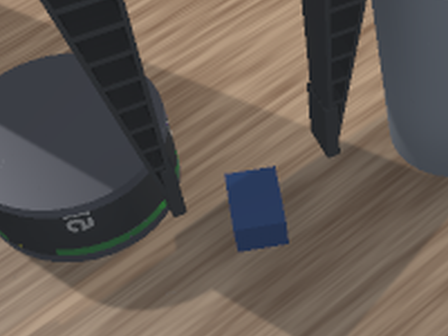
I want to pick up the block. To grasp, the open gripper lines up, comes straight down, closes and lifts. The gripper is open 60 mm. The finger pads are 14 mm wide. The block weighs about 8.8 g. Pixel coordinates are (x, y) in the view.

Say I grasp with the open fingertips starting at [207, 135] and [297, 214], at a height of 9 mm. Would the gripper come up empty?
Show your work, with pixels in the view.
Way in: a finger hits the block at [283, 216].
Answer: Yes
